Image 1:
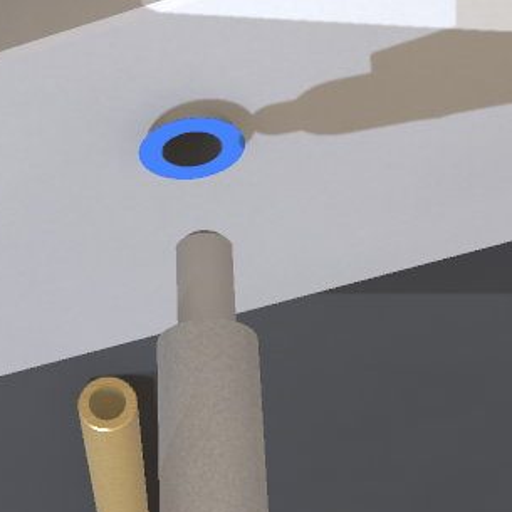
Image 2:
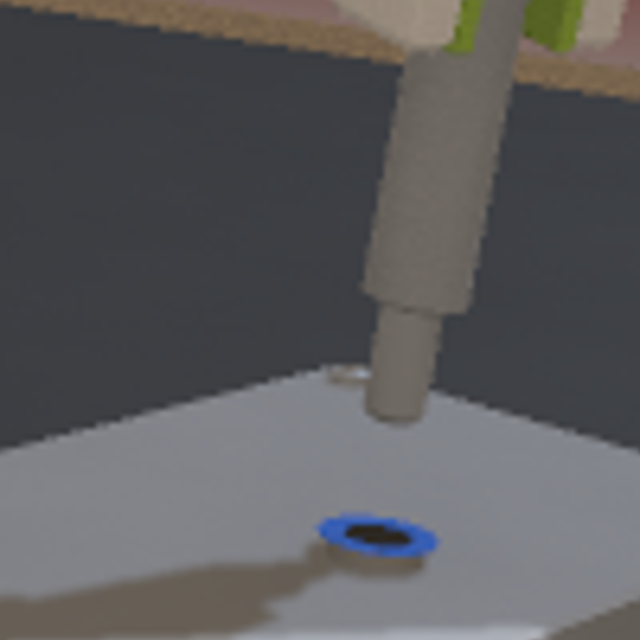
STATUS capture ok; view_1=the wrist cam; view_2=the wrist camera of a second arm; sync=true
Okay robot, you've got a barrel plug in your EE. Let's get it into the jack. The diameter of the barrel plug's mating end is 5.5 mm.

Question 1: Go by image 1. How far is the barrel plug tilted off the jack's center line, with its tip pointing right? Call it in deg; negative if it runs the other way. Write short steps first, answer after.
Tip at (203, 240)
20 mm back along its center line: (211, 433)
If it were straight, that would be at (229, 431)
The difference has a component of 18.2 px left
At about 11.19 px/mm, that's 18.2 / 11.19 = 1.6 mm
Its back end leans asin(1.6 / 20) = 5° that way, so its tip points right
Answer: 5
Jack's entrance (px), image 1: (192, 149)
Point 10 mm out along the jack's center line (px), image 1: (203, 232)
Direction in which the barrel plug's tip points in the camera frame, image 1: [-0.03, -0.82, 0.57]
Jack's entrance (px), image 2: (378, 536)
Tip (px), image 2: (391, 419)
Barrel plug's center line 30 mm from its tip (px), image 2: (455, 86)
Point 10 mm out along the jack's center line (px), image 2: (392, 428)
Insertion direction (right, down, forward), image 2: [-0.11, 0.96, 0.24]
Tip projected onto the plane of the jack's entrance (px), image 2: (376, 535)
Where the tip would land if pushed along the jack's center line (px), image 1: (191, 150)
